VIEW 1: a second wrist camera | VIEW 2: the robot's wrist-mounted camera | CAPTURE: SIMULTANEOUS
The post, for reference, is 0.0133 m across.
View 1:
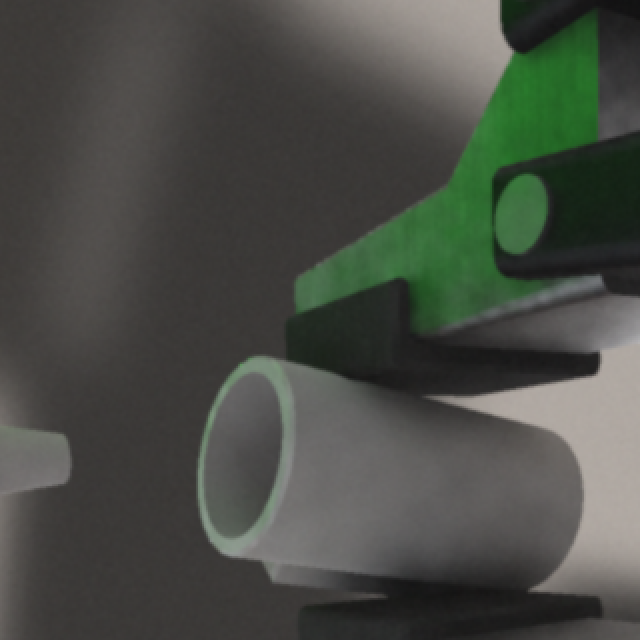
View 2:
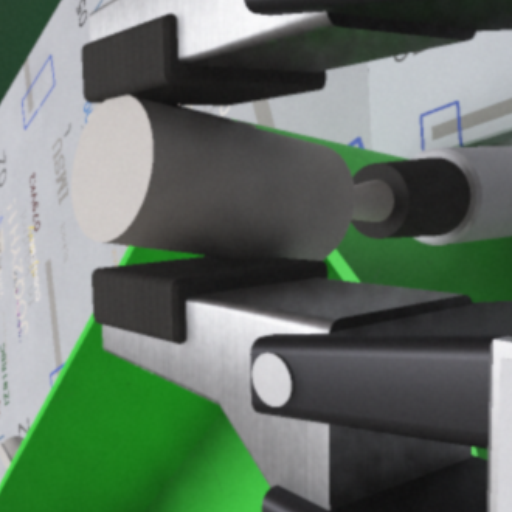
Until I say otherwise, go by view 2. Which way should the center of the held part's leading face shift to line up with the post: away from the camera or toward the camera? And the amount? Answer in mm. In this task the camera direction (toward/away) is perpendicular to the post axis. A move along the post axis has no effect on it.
6.5 mm away
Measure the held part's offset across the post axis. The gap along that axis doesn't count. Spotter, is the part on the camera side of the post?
Yes
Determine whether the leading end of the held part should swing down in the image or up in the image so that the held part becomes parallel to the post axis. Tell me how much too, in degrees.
10 degrees up
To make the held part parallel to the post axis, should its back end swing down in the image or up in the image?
down
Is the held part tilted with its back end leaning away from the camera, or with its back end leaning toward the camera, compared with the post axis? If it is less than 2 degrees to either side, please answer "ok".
ok
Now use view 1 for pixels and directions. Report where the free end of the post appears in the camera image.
(62, 458)
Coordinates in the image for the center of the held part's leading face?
(240, 456)
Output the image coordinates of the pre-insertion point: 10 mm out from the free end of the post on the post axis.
(175, 457)
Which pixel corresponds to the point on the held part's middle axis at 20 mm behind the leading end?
(428, 492)
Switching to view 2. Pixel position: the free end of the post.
(333, 204)
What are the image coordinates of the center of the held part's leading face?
(305, 206)
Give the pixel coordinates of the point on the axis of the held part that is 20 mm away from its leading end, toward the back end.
(190, 184)
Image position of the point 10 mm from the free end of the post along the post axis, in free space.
(285, 207)
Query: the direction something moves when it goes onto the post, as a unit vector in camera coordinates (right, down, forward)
[0.85, -0.10, 0.51]
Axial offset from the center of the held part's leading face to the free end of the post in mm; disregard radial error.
12.9 mm
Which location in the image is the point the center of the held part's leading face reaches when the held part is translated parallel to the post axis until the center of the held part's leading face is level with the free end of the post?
(368, 201)
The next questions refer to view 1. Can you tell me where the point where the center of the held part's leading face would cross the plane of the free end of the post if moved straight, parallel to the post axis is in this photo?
(89, 458)
